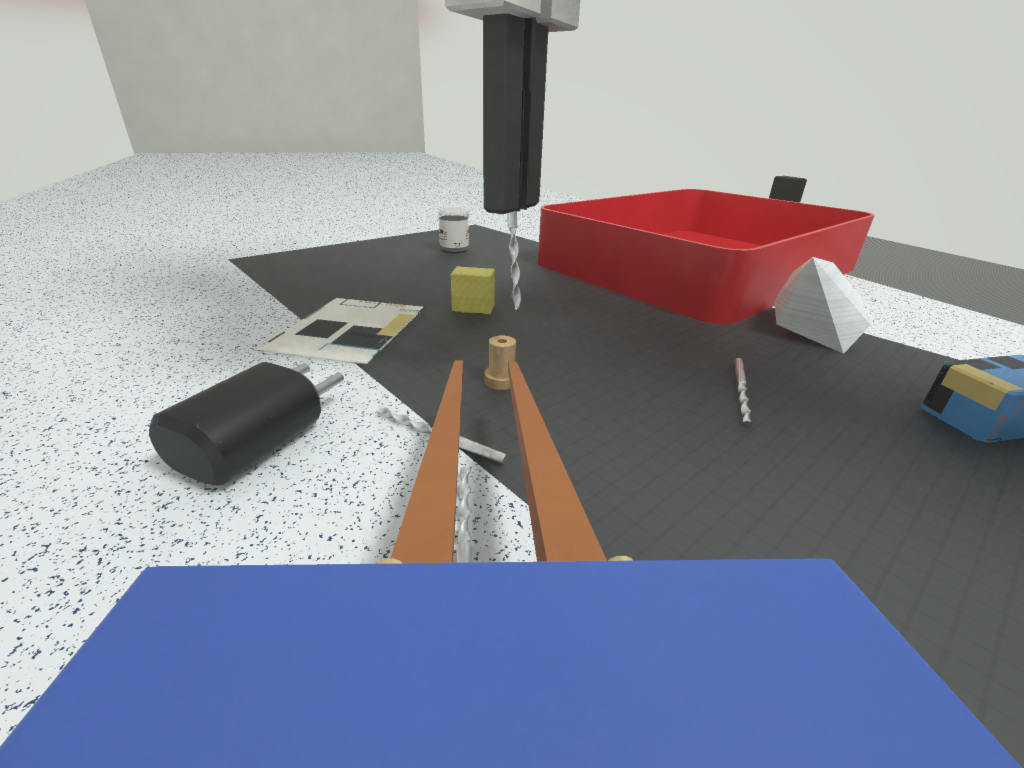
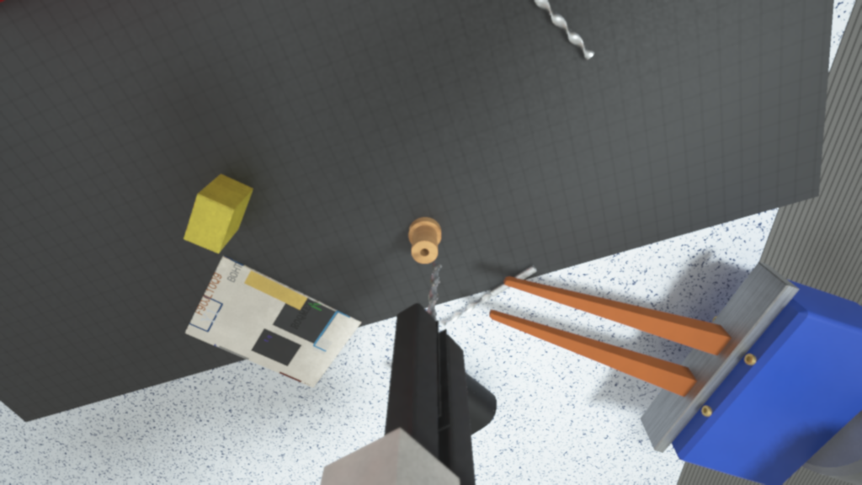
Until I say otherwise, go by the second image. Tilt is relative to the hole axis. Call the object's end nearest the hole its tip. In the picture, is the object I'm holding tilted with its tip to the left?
No
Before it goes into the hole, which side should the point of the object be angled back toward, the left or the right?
It should be angled back toward the left.
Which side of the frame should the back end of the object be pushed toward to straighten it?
Right
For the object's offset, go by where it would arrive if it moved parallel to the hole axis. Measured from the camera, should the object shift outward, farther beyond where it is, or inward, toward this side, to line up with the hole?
Outward
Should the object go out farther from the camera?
Yes
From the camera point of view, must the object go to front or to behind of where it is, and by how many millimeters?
To behind, 4 mm
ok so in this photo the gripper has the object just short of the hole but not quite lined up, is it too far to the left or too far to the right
too far to the right
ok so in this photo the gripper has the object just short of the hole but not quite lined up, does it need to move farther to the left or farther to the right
farther to the left
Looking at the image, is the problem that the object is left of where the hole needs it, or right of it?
It's right of it.
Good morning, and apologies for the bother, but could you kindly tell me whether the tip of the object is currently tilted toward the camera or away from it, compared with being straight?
Toward
